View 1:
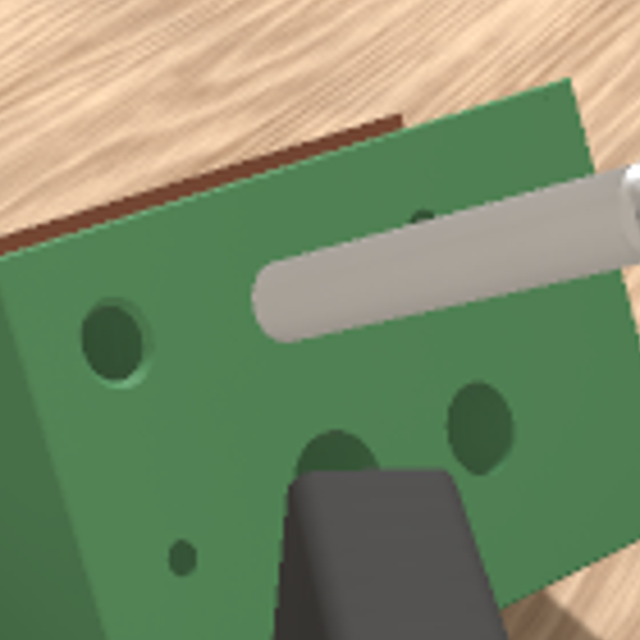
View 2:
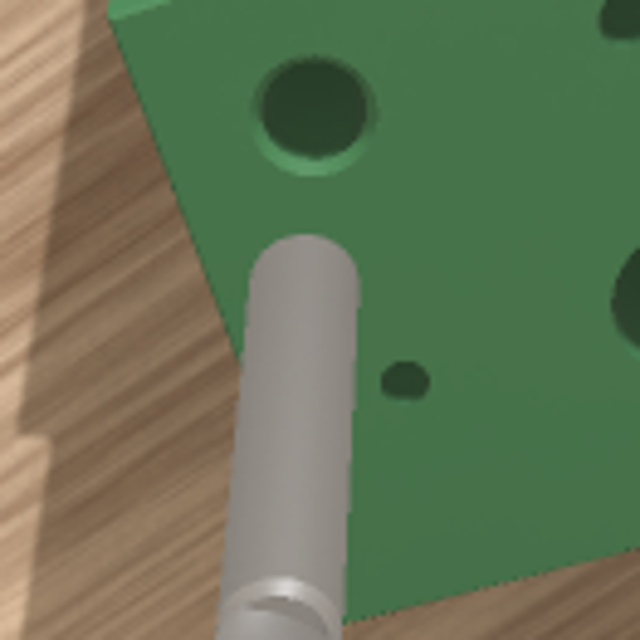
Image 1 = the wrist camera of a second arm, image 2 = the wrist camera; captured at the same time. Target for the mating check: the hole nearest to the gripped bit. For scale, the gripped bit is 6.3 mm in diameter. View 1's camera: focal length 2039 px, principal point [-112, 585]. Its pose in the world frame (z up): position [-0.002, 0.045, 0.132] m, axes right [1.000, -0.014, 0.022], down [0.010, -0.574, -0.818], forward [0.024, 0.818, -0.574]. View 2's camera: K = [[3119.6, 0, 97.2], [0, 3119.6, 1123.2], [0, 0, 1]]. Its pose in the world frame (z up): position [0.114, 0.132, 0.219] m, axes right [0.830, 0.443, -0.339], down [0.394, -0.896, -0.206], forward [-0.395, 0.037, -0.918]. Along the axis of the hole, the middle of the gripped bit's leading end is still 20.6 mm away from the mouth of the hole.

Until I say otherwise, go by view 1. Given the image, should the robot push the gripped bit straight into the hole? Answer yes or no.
Yes. It's lined up and straight, so push it straight in.
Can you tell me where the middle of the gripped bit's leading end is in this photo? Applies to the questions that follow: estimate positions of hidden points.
[278, 303]
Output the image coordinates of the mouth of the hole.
[117, 342]
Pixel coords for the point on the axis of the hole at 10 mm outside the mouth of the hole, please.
[190, 324]
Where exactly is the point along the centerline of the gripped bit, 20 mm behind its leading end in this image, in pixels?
[469, 255]
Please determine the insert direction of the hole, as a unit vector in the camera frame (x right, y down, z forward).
[-0.51, 0.05, 0.86]
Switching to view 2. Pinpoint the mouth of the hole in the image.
[313, 116]
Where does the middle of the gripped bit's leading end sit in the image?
[304, 279]
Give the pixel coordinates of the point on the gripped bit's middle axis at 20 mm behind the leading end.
[291, 464]
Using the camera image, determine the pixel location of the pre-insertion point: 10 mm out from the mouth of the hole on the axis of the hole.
[308, 192]
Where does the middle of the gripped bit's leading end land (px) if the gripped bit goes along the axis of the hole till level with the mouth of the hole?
[316, 116]
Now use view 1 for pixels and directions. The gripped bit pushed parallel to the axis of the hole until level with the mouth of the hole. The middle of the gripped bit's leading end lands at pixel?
[119, 342]
